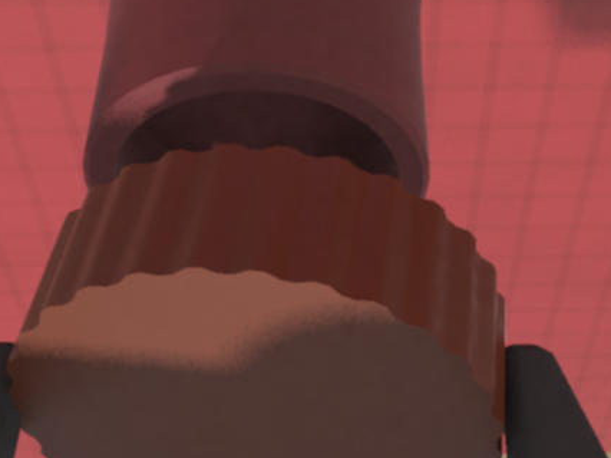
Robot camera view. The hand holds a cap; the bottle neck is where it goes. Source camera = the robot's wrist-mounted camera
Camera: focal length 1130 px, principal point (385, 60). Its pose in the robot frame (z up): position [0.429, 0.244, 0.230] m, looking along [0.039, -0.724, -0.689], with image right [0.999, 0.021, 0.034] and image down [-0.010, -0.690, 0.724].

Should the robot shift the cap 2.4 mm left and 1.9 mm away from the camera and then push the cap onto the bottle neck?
No. Swing the cap's rear end 7° right and 5° away from the camera, pivoting on its leading end. Then make that move, and slide it straight on.
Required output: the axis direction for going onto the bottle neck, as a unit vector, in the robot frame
[0.00, 0.00, -1.00]
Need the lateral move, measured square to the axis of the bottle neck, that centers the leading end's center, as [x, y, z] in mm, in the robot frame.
[-2.5, -1.7, 0.0]
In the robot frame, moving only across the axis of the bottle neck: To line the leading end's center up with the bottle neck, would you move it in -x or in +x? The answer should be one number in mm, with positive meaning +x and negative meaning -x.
-2.5
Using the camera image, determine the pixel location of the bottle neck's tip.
(258, 185)
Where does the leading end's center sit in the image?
(278, 305)
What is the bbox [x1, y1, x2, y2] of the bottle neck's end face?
[89, 72, 422, 276]
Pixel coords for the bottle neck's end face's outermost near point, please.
(261, 72)
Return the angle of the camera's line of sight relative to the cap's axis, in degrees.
54°
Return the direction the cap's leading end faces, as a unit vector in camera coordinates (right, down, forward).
[0.09, -0.65, 0.76]
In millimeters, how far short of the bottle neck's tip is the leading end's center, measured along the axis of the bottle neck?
14.6 mm
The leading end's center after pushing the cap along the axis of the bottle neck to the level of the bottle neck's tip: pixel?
(282, 174)
